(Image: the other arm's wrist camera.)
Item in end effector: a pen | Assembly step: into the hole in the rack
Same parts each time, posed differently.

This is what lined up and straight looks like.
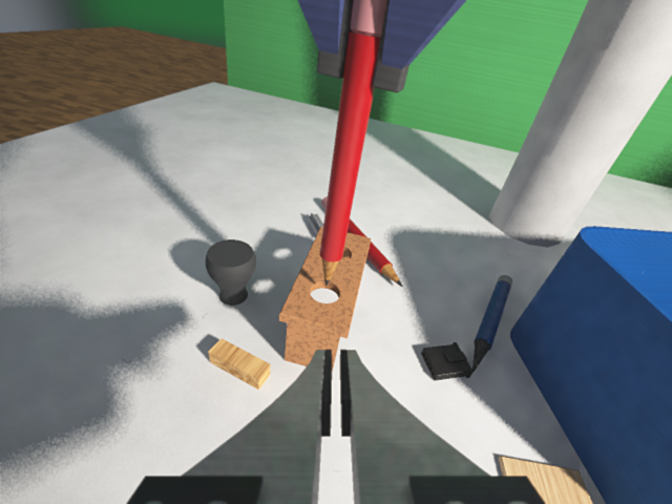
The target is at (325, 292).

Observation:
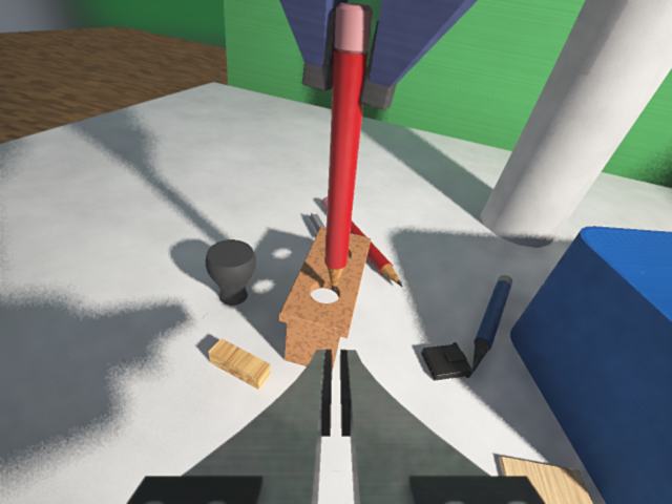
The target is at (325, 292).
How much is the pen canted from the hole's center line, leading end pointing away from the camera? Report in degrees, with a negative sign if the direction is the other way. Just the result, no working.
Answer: +2

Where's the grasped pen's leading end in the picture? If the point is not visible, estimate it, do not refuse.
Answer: (333, 290)

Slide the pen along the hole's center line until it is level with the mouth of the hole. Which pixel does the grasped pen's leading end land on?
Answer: (333, 290)

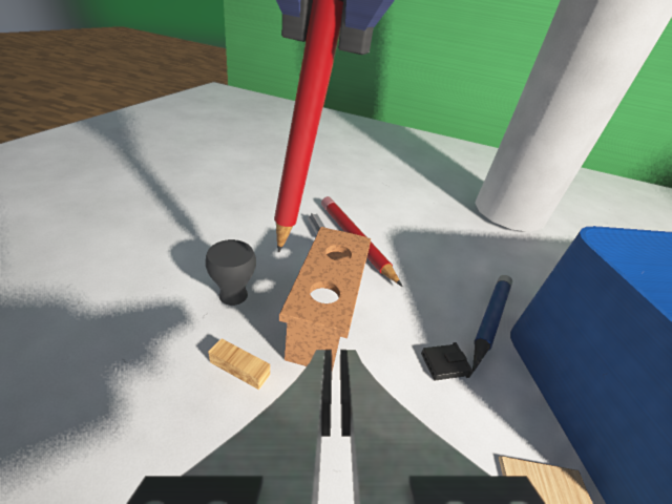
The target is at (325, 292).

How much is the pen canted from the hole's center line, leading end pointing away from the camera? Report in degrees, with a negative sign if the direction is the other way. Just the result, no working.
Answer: -1

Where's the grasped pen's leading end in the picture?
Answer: (278, 252)

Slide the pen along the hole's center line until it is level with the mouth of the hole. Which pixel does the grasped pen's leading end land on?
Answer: (278, 270)

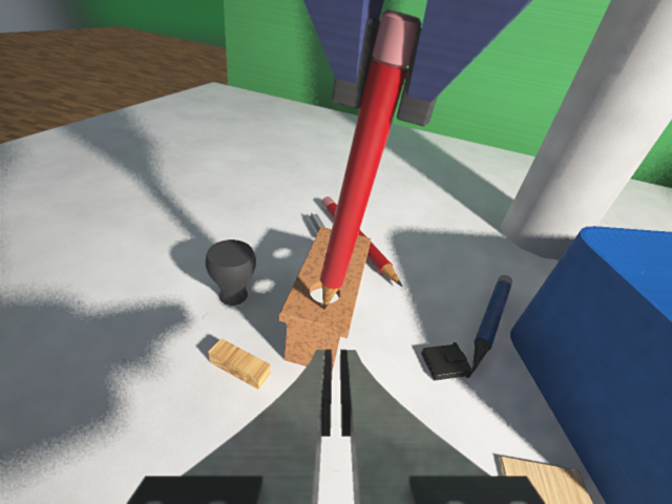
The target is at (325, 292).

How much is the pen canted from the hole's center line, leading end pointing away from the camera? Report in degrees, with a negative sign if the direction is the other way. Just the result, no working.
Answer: +1

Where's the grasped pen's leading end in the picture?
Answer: (324, 308)

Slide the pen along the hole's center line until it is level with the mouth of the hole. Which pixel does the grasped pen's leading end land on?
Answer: (324, 308)

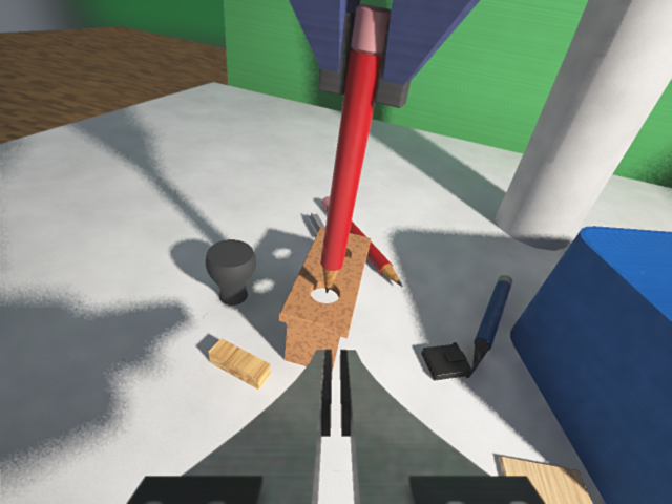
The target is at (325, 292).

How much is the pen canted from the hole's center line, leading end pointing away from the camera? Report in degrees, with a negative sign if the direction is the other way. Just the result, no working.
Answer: 0

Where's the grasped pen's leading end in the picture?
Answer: (326, 292)

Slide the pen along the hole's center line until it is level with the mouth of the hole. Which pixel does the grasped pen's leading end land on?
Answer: (326, 292)

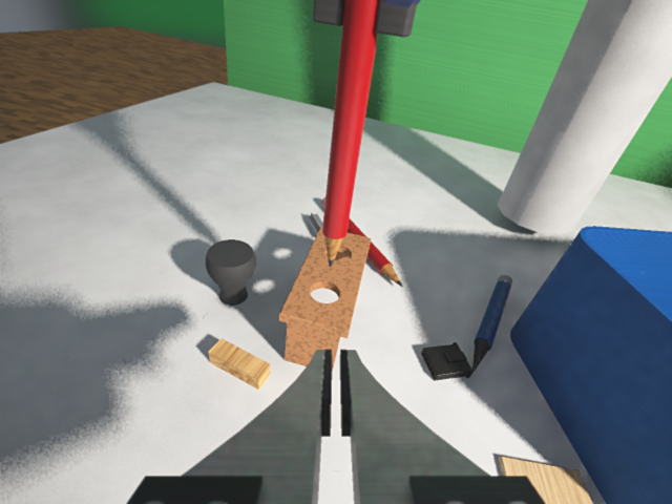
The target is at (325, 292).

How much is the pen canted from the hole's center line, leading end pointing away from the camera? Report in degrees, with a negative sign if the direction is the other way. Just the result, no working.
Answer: 0

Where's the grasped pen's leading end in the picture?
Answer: (330, 266)

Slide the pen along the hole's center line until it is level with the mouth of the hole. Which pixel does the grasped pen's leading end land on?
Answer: (325, 295)

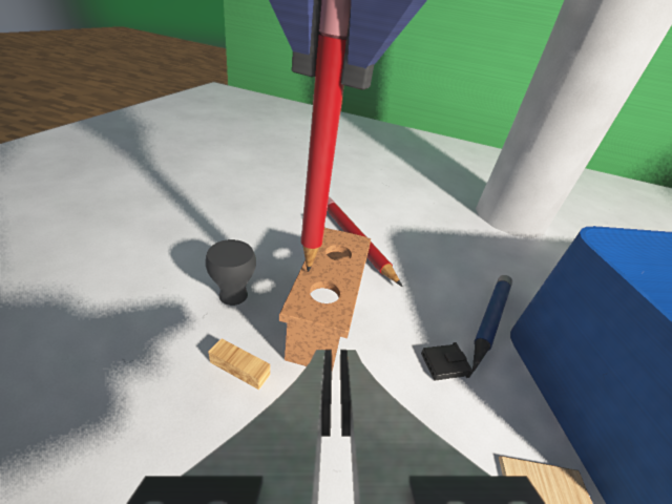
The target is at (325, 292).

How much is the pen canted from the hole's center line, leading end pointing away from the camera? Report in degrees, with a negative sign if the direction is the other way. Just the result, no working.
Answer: 0

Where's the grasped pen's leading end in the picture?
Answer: (308, 271)

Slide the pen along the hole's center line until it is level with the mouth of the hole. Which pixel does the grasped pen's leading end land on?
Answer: (307, 273)

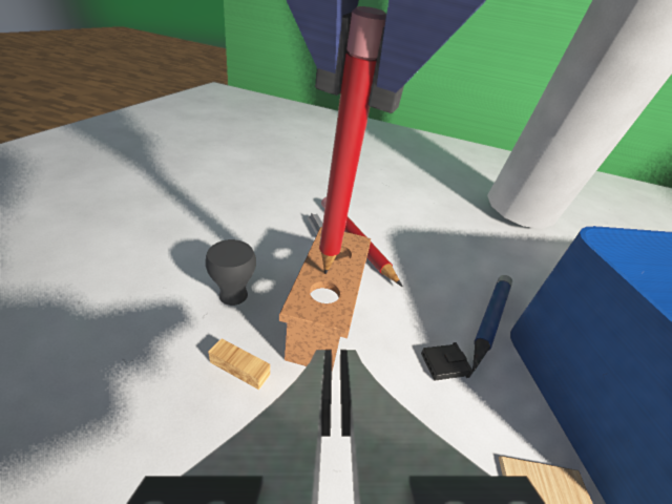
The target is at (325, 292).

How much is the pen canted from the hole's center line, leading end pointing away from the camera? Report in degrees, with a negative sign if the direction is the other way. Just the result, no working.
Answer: +8

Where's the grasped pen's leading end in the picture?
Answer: (325, 273)

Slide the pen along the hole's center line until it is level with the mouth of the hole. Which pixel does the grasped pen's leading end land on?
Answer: (325, 273)
